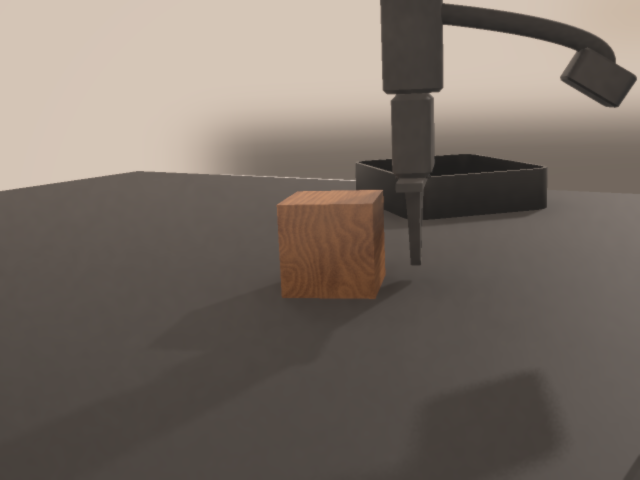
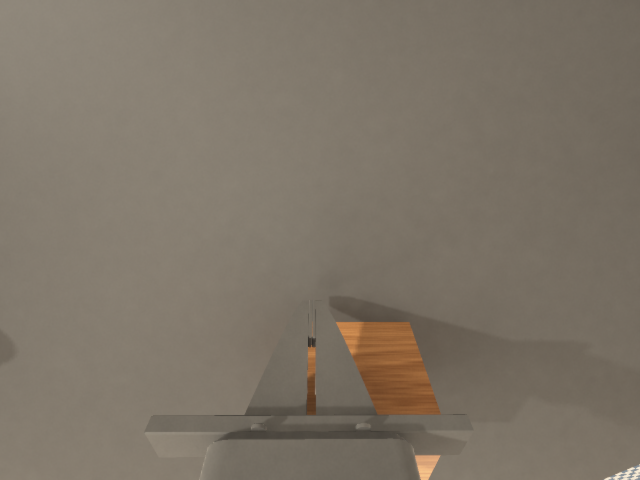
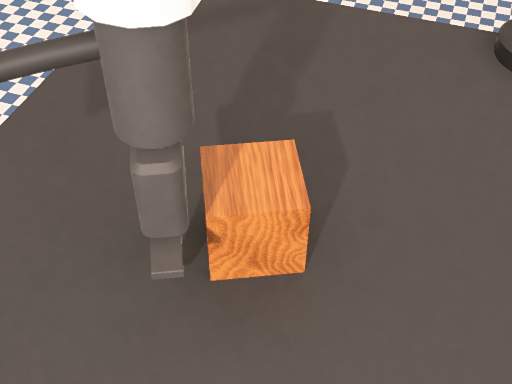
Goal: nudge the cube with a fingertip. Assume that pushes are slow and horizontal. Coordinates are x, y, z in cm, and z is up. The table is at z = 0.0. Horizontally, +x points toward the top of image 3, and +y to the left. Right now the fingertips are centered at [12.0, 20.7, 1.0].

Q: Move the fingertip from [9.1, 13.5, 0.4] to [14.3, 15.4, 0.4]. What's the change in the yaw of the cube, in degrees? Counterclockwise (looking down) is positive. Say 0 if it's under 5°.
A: 0
